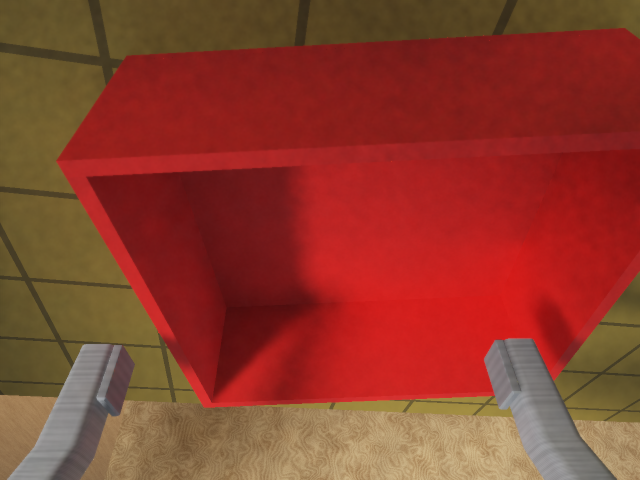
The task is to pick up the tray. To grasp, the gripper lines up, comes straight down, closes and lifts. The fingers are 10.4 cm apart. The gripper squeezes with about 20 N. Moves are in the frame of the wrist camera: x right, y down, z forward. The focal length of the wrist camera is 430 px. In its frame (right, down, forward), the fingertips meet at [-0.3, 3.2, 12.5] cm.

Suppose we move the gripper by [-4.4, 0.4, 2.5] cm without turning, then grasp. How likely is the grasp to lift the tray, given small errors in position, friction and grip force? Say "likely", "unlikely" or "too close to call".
likely
